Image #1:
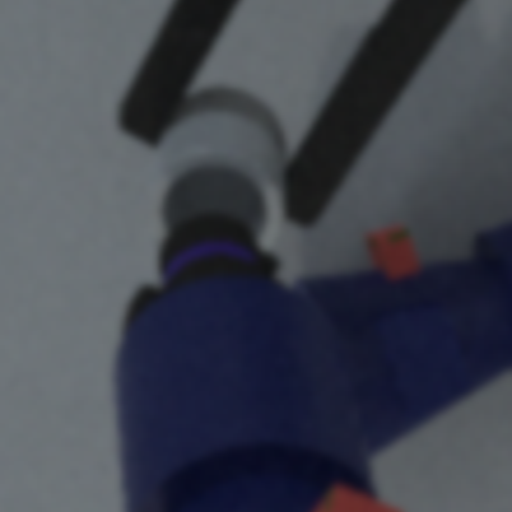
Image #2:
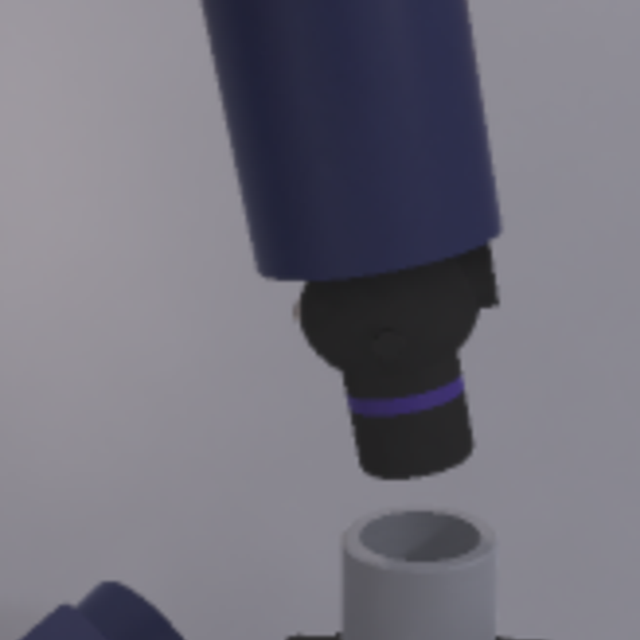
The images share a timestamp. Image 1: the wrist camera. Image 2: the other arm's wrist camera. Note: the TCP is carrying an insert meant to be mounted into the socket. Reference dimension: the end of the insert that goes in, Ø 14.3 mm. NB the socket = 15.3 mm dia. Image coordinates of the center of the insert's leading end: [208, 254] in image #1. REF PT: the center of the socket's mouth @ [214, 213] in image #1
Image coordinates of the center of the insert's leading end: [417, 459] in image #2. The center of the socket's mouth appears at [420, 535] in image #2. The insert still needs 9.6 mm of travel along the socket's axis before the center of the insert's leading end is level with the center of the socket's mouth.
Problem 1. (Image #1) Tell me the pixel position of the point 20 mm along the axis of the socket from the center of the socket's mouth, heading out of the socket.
[207, 278]
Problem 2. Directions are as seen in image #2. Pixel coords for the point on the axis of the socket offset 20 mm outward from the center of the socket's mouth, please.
[422, 384]
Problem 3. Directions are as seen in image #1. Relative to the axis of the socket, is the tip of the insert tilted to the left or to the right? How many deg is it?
Left, 9°
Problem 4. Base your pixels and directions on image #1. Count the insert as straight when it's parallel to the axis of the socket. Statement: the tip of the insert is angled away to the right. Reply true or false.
false
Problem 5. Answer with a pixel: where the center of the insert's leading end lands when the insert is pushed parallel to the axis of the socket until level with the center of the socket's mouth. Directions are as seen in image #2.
[416, 530]
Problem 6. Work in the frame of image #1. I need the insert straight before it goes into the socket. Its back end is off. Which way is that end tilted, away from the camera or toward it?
Away from the camera.
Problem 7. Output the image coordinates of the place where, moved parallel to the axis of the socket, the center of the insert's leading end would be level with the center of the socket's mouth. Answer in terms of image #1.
[212, 223]
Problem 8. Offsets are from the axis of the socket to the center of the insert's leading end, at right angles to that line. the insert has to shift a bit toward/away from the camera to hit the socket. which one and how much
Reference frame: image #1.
toward, 1.7 mm
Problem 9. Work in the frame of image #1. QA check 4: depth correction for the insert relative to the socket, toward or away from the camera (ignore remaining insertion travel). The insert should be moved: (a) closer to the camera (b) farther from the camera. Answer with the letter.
a
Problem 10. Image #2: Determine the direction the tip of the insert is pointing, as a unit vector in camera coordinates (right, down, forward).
[0.16, 0.94, 0.31]
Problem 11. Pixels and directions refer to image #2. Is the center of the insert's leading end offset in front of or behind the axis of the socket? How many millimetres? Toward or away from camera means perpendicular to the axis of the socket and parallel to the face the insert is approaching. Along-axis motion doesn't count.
Behind, 1.6 mm
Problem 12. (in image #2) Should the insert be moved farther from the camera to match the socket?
No
